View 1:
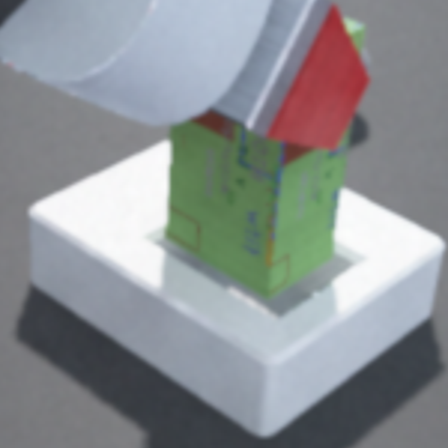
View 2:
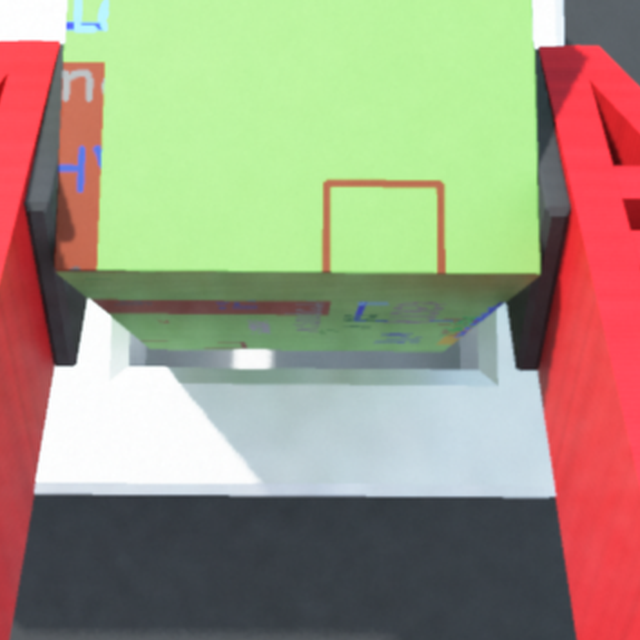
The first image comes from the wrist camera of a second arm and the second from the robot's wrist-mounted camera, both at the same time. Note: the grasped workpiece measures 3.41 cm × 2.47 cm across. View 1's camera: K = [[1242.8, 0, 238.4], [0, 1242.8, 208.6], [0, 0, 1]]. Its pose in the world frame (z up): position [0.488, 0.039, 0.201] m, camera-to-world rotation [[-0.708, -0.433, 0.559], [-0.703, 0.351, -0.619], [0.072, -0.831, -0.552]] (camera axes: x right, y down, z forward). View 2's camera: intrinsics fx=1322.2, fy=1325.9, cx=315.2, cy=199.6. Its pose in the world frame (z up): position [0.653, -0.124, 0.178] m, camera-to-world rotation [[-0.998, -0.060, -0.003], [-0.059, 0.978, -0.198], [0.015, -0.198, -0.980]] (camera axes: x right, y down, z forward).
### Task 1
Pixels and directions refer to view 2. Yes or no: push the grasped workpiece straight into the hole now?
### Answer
Yes. It's lined up and straight, so push it straight in.
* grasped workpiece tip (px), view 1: (248, 248)
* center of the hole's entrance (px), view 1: (255, 247)
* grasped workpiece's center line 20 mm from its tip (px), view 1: (254, 180)
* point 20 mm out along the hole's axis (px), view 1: (261, 179)
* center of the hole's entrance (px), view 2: (304, 231)
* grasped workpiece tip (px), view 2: (298, 245)
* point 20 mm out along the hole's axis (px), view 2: (306, 198)
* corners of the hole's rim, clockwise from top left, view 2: (135, 99), (476, 103), (480, 368), (126, 365)
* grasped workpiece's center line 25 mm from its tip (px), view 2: (298, 204)
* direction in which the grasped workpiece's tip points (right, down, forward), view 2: [-0.01, 0.20, 0.98]
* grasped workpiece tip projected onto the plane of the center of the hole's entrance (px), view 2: (298, 245)
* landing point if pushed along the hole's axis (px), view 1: (248, 248)
